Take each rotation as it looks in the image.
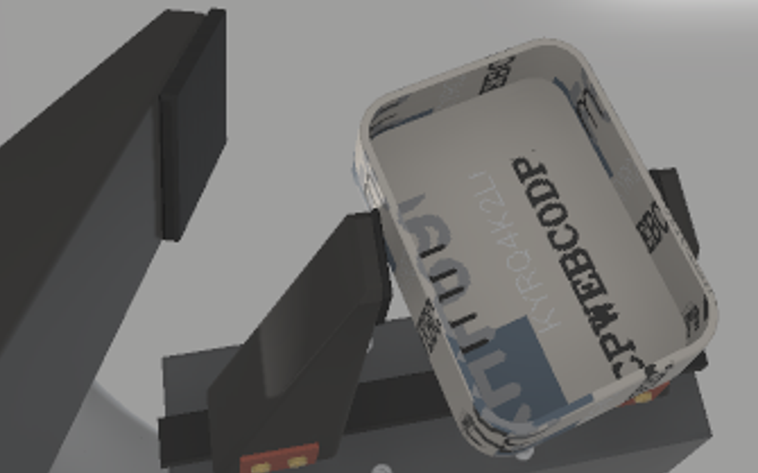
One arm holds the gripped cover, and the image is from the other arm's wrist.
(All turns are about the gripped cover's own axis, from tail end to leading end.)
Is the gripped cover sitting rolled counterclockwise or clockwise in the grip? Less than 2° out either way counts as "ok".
Counterclockwise
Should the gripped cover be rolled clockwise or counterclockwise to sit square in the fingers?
Clockwise
